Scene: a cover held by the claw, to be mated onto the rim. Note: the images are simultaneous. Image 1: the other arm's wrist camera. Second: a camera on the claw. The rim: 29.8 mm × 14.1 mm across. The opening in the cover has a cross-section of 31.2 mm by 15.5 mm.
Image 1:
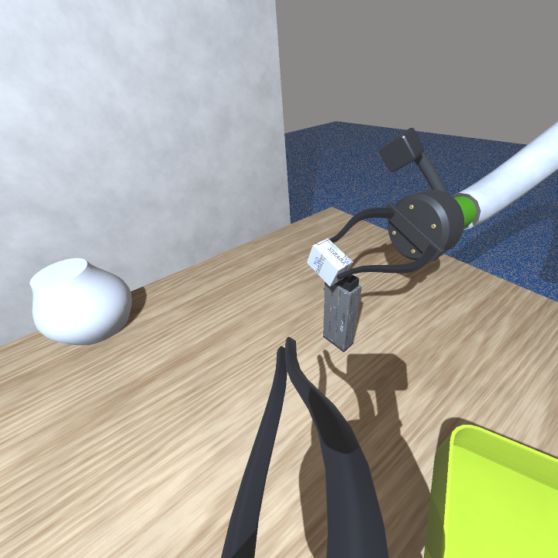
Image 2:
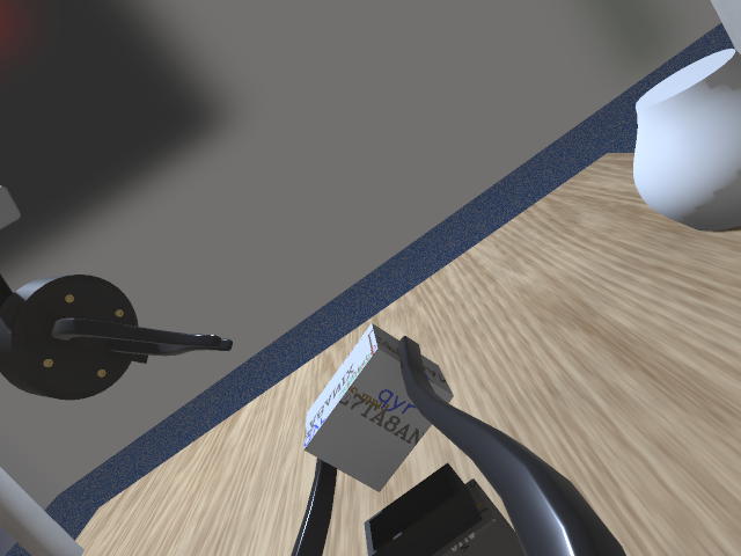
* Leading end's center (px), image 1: [325, 270]
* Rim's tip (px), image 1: [343, 275]
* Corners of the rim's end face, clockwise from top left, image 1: [328, 272], [337, 266], [359, 278], [350, 284]
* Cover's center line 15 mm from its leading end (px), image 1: [329, 261]
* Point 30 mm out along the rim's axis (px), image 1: [345, 251]
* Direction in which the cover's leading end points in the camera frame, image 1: [-0.17, 0.58, 0.80]
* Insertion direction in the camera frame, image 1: [0.07, 0.76, 0.65]
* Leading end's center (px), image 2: [410, 426]
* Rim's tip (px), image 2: [409, 508]
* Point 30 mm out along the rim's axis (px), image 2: [344, 428]
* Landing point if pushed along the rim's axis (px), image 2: [430, 451]
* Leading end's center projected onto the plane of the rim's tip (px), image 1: [324, 278]
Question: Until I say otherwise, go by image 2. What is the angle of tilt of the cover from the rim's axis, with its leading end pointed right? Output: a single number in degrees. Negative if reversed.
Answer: +19.1
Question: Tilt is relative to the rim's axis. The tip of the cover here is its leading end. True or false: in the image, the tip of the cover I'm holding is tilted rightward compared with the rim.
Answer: True
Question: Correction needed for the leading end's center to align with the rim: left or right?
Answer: Left
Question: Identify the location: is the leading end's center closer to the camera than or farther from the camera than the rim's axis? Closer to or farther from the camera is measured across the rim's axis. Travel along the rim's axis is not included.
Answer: Farther
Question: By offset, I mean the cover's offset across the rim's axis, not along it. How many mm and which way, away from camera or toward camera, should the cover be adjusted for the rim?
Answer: 15 mm toward the camera.
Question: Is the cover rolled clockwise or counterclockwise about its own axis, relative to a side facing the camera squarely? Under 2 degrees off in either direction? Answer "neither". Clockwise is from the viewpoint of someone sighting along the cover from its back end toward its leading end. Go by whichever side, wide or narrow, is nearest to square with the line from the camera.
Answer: Clockwise
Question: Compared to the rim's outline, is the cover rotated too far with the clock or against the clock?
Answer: with
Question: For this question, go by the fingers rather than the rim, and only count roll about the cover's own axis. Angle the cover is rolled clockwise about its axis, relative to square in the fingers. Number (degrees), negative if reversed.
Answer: -7.5
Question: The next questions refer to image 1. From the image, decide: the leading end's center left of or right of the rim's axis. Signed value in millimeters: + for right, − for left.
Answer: -20
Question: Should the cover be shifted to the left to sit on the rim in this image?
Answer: No
